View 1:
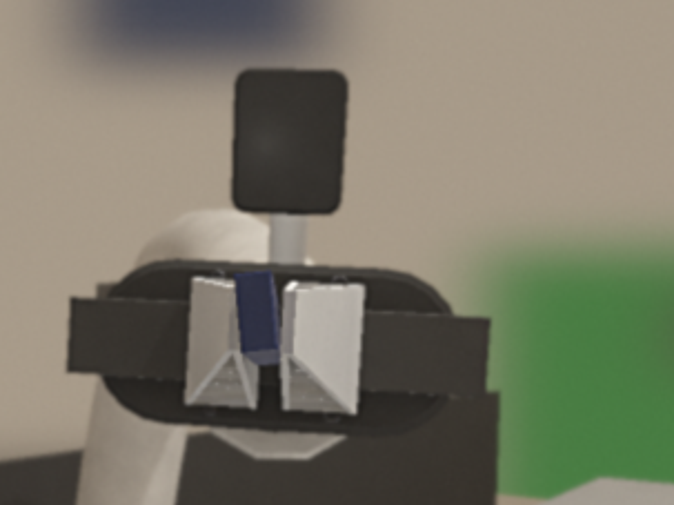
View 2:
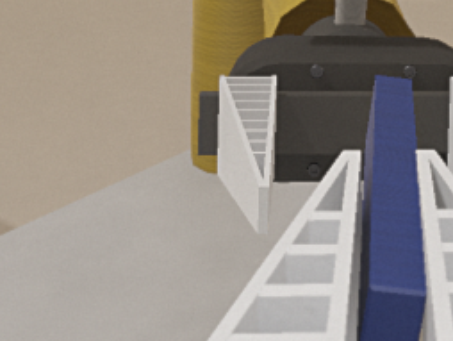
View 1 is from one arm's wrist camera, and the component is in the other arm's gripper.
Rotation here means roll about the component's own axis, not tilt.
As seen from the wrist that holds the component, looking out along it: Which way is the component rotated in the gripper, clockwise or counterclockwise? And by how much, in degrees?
8.7° clockwise

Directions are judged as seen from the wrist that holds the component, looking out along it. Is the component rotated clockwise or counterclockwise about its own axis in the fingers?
Clockwise

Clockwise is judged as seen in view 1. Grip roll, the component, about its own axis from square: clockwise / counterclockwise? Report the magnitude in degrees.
8.7° counterclockwise

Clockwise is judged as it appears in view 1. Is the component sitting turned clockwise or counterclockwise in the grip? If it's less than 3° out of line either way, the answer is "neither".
Counterclockwise
